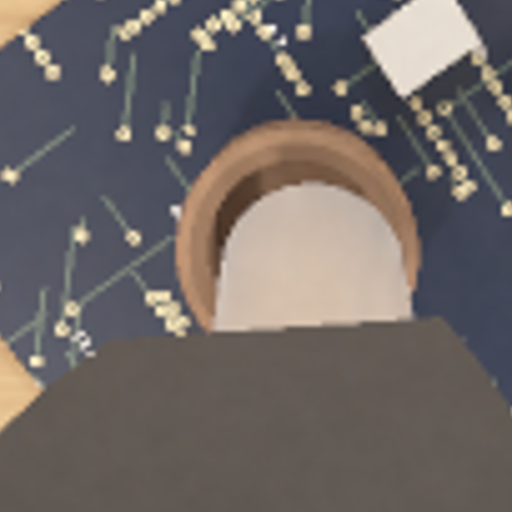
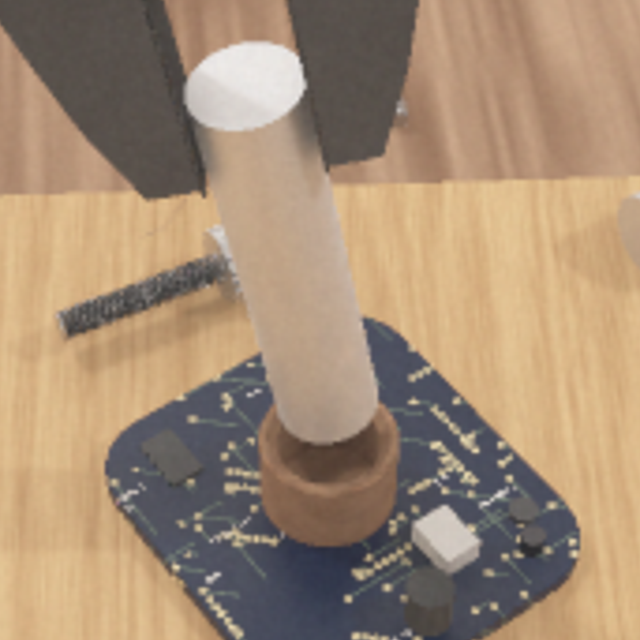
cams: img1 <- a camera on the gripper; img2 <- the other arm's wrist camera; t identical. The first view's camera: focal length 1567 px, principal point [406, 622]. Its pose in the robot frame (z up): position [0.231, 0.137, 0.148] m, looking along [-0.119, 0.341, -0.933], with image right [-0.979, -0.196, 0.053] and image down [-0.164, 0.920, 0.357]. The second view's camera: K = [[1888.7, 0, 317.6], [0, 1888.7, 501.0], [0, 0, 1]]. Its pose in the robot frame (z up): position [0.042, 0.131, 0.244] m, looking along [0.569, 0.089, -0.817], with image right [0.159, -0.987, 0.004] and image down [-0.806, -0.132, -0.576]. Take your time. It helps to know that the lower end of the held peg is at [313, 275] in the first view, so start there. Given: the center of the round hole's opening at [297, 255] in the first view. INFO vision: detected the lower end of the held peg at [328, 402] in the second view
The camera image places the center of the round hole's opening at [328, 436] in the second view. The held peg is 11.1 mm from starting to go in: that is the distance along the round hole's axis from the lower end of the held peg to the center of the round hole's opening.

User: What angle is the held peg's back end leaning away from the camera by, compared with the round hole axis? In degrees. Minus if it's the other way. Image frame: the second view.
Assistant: -1

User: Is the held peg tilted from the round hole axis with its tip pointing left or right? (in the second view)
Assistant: Right

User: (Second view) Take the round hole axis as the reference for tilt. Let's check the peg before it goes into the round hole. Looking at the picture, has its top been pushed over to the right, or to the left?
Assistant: Left
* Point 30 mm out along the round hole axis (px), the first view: [293, 308]
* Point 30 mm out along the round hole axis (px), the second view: [330, 318]
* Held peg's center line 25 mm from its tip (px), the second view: [301, 301]
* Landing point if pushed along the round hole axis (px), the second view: [327, 444]
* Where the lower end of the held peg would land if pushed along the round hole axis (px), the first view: [313, 257]
